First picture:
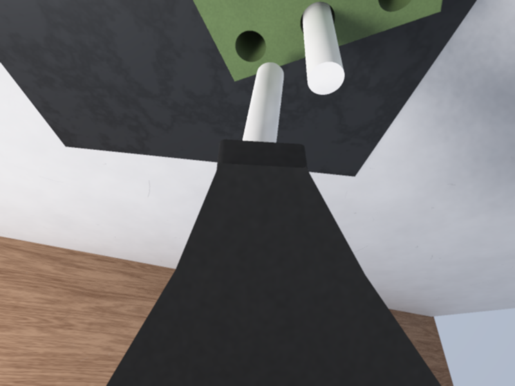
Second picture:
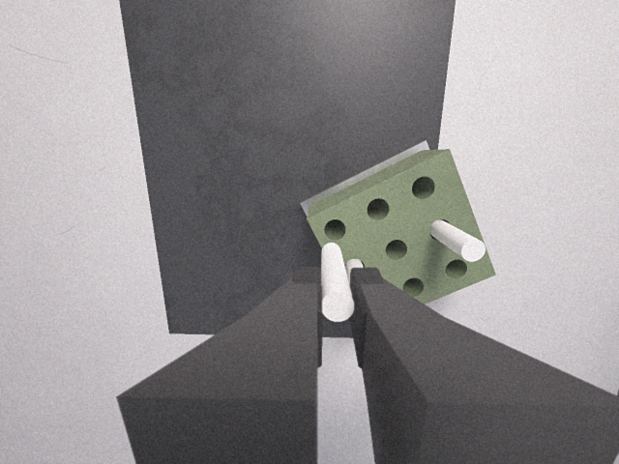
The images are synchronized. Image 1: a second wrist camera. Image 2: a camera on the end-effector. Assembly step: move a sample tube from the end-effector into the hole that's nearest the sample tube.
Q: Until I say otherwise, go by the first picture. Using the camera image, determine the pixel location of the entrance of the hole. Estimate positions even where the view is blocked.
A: [250, 47]

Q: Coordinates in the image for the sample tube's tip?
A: [270, 74]

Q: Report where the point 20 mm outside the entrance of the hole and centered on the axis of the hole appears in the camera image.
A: [246, 77]

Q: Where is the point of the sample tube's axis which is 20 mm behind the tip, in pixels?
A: [264, 109]

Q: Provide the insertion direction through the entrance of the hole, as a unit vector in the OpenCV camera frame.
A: [0.06, -0.84, 0.54]

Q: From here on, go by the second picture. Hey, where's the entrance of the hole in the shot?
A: [335, 229]

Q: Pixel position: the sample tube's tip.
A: [331, 251]

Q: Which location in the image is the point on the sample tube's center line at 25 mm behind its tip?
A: [333, 267]

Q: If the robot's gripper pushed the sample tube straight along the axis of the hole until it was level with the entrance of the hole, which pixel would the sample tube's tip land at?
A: [330, 244]

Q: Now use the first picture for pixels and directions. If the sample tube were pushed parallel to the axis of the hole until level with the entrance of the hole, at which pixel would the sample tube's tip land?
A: [271, 55]

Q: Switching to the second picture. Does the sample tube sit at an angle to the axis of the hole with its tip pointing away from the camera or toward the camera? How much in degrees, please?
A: Away, 4 deg

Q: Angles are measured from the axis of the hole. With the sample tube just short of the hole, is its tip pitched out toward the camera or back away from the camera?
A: Back away from the camera

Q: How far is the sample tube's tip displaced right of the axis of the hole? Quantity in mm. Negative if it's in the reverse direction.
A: -3.9

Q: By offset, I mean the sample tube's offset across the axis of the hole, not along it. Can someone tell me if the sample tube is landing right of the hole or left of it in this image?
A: It's landing left of it.

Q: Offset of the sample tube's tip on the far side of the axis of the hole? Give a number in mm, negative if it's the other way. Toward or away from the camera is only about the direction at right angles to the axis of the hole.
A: 8.0

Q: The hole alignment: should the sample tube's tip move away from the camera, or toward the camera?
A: Toward

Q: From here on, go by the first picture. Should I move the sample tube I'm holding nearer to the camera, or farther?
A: I should move it nearer.

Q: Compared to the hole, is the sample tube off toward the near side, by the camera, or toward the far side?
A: Toward the far side, 2.6 mm.
